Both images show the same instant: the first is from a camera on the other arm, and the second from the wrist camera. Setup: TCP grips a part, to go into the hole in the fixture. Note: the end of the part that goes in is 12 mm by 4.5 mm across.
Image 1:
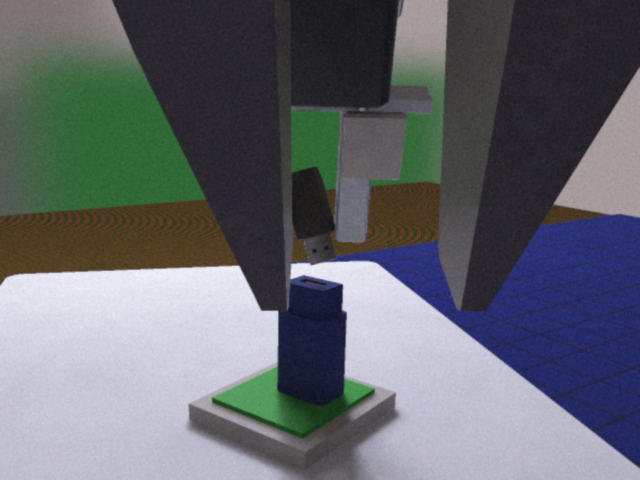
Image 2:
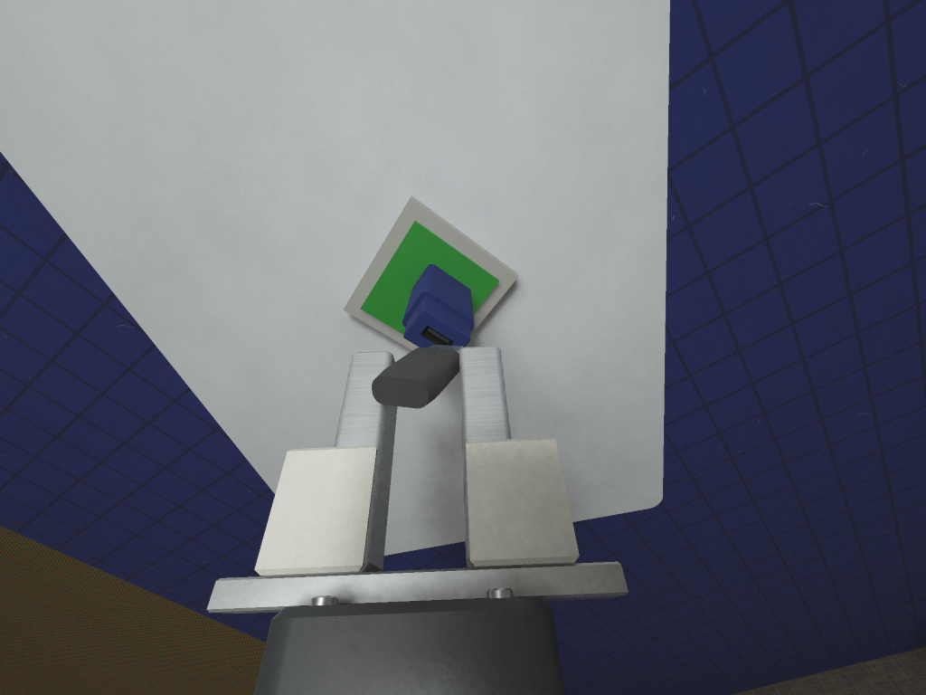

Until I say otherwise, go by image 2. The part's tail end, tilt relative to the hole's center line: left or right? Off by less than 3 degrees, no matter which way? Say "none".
left
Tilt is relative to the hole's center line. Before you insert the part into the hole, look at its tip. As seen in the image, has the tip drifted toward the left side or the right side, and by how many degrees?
The right side, 18 degrees
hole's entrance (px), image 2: (437, 338)
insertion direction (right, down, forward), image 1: [-0.03, 0.98, 0.22]
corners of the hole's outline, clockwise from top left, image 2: (427, 325), (454, 341), (446, 351), (420, 334)
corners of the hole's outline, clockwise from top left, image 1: (298, 281), (305, 278), (328, 284), (321, 286)
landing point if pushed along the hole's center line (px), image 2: (448, 338)
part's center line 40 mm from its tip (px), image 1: (299, 173)
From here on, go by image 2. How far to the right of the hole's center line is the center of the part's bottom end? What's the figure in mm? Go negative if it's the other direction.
4.4
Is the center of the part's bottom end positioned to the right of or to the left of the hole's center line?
right
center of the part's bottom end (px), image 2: (447, 351)
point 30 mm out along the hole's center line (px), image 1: (314, 215)
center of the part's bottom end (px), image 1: (323, 262)
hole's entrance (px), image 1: (313, 282)
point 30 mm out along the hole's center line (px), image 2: (432, 383)
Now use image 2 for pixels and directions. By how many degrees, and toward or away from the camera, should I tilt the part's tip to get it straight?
13 degrees, toward the camera.
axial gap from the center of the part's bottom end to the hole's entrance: 9.4 mm
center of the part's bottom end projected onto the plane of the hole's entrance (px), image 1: (323, 283)
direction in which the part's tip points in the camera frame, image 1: [0.26, 0.97, -0.03]
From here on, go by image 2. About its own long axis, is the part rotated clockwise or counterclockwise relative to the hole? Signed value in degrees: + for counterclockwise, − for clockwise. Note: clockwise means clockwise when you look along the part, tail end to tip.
38
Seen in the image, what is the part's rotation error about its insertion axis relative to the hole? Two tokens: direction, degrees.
anticlockwise 38
